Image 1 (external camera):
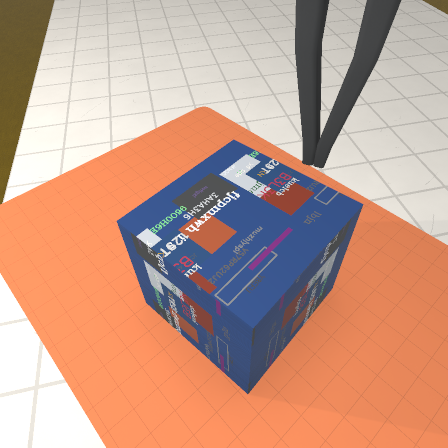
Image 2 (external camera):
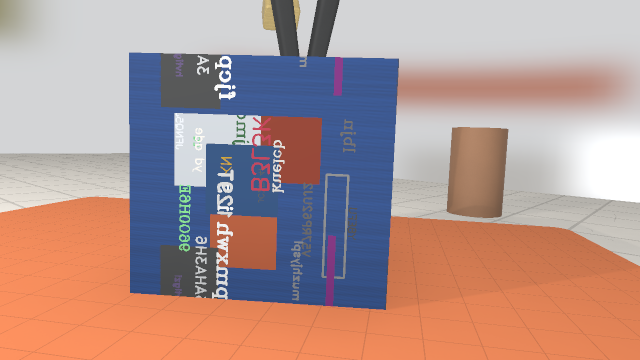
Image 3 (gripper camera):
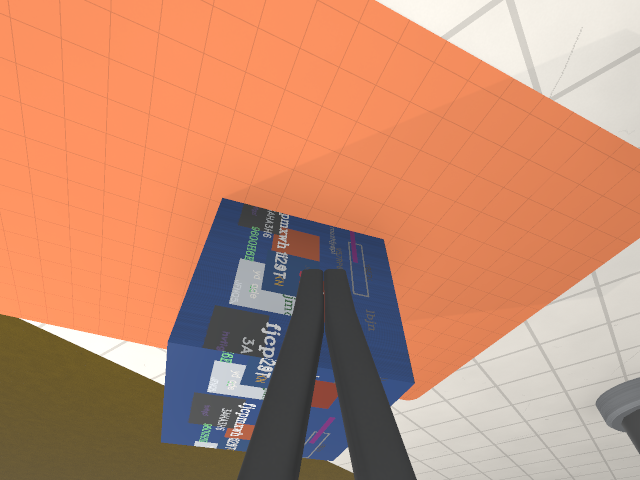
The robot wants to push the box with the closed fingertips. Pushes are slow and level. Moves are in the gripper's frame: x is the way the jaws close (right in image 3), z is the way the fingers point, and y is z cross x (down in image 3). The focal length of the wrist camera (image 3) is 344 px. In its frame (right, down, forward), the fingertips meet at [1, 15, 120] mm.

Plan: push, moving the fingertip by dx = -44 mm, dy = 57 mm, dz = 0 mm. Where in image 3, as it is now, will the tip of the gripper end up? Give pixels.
[229, 367]

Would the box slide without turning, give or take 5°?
No.
